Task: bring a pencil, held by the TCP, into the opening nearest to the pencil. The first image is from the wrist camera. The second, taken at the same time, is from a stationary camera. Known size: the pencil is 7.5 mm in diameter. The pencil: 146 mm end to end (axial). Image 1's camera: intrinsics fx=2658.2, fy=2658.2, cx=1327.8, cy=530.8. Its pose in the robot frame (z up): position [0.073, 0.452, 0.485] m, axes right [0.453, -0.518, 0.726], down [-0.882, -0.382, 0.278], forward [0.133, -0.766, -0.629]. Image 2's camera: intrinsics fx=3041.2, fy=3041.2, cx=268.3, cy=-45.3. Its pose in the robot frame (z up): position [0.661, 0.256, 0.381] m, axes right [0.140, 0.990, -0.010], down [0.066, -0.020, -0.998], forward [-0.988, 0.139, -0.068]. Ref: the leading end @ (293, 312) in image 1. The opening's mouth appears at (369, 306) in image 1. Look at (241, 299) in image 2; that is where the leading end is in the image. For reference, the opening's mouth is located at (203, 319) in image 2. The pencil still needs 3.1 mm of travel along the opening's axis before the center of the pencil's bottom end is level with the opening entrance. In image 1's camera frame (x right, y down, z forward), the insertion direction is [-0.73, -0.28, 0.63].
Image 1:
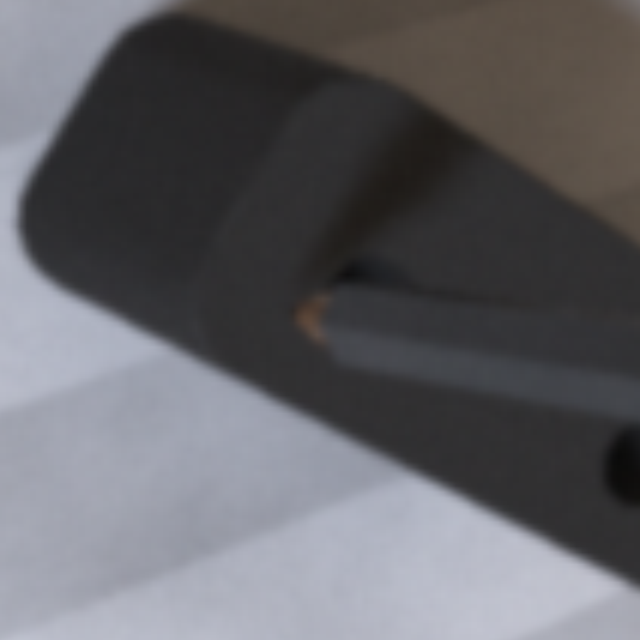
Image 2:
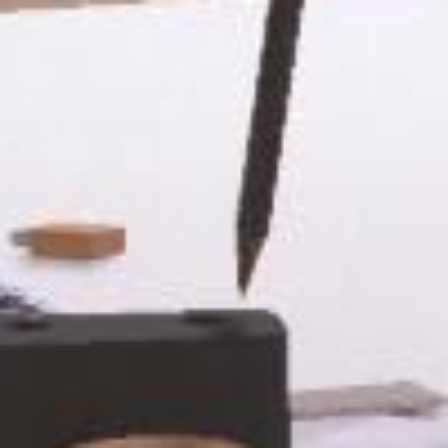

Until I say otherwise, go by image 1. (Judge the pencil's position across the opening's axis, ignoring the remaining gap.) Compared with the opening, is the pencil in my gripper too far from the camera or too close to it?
It's too close to the camera.

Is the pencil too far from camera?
No

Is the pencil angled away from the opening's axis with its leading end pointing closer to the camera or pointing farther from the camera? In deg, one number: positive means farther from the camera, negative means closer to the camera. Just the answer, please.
+8

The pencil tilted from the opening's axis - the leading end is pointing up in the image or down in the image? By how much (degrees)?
Down, 7 deg

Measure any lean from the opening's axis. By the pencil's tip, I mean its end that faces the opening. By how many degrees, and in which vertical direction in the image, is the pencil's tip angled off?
7° down
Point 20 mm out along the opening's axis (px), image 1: (489, 360)
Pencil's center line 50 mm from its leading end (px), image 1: (579, 358)
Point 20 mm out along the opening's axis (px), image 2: (202, 217)
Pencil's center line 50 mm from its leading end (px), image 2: (278, 49)
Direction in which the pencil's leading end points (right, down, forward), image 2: [-0.15, 0.98, 0.15]
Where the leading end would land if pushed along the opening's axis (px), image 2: (241, 314)
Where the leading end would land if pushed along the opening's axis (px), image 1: (275, 304)
